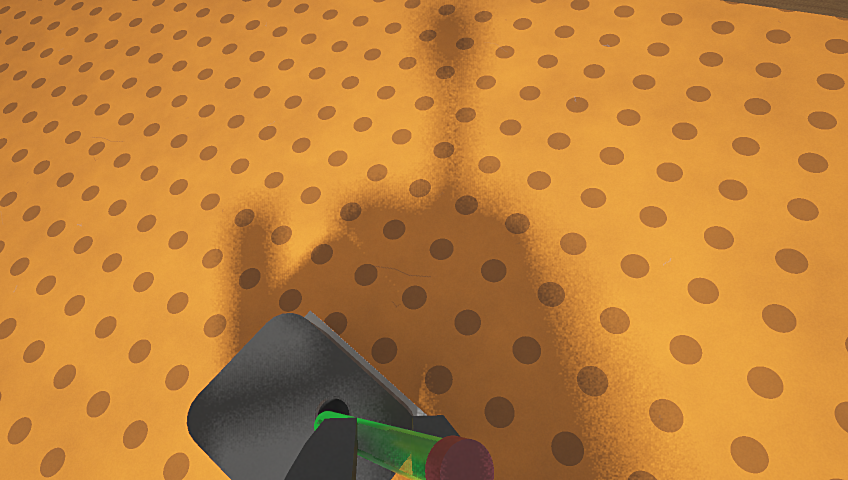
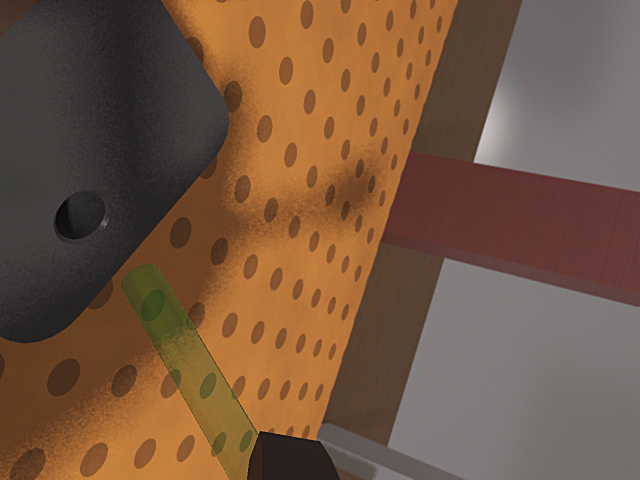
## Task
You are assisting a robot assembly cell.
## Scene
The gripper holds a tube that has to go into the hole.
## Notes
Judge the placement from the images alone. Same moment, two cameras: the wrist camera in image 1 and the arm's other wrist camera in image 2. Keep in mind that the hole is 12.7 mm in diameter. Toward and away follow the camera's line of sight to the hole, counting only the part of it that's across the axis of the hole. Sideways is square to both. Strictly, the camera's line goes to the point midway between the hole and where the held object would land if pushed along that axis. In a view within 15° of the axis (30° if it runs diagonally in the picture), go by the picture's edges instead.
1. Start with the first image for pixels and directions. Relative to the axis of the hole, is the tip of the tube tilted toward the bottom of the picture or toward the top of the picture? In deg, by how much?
up, 1 deg
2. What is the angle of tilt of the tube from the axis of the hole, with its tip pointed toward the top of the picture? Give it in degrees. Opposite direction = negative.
1
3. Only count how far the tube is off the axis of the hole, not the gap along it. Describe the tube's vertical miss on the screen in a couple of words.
Too far down
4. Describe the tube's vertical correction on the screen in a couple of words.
Move it up
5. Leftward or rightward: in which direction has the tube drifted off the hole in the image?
Rightward
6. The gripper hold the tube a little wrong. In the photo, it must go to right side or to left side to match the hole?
Left side
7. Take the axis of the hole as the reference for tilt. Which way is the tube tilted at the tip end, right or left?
Left
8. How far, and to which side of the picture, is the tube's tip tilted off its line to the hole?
25° to the left
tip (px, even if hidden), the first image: (326, 424)
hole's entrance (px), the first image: (333, 415)
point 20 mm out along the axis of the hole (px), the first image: (324, 418)
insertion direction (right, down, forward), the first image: [-0.03, 0.32, 0.95]
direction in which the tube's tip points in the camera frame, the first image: [-0.45, 0.27, 0.85]
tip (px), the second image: (138, 274)
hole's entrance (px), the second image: (83, 217)
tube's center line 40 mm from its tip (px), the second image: (233, 438)
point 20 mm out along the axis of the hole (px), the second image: (133, 256)
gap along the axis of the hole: 25 mm
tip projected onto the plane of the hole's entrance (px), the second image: (76, 224)
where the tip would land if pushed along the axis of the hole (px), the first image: (337, 419)
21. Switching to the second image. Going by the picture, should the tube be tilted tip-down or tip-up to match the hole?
tip-down
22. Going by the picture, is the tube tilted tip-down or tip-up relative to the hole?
tip-up
